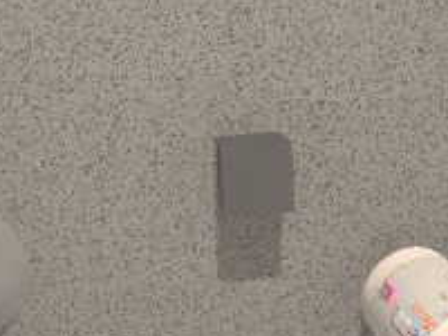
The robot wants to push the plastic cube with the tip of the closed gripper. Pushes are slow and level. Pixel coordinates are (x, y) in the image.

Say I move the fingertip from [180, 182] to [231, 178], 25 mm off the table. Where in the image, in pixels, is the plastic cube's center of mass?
[253, 172]

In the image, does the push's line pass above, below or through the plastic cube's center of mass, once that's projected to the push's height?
Through it

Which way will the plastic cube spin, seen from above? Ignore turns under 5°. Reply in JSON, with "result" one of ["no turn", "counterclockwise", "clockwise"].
{"result": "no turn"}
